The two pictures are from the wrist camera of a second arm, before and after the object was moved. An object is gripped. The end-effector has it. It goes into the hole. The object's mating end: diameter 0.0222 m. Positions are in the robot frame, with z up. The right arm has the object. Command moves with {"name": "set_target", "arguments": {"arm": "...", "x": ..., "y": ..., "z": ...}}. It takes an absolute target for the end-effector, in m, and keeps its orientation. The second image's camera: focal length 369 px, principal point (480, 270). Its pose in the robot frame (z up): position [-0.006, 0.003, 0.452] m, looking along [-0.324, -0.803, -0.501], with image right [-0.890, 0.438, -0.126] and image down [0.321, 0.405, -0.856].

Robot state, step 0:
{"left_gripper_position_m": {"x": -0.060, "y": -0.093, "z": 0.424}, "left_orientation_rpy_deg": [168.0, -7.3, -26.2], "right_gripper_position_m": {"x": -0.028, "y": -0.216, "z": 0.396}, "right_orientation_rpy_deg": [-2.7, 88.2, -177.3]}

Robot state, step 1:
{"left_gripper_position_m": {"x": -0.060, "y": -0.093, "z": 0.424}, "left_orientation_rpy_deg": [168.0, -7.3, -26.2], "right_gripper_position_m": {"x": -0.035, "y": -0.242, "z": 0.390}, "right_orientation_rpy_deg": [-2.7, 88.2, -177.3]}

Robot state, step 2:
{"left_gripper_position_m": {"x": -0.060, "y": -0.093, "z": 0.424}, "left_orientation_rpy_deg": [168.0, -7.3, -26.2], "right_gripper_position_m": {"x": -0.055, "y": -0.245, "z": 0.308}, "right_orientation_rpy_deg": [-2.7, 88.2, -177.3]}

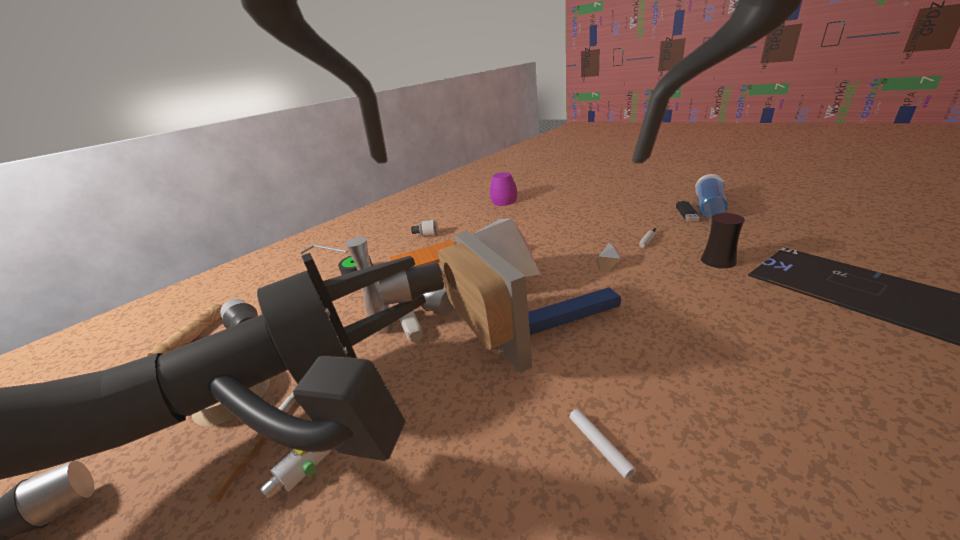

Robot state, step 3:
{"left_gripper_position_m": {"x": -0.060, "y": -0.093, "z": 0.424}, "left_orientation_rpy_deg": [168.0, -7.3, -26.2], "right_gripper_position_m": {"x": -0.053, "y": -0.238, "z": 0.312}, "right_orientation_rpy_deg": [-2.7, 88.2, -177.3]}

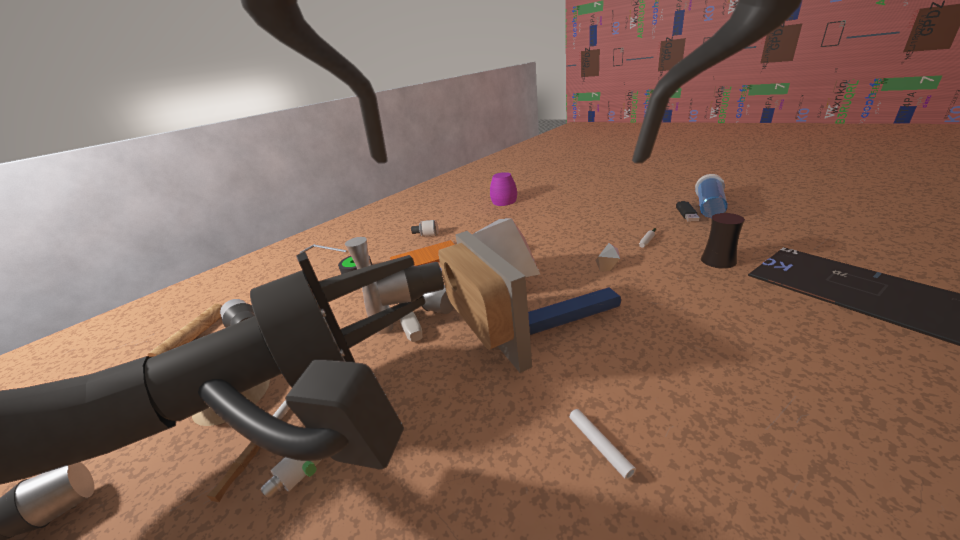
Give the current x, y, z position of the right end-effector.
{"x": -0.053, "y": -0.238, "z": 0.312}
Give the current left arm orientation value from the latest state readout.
[168.0, -7.3, -26.2]
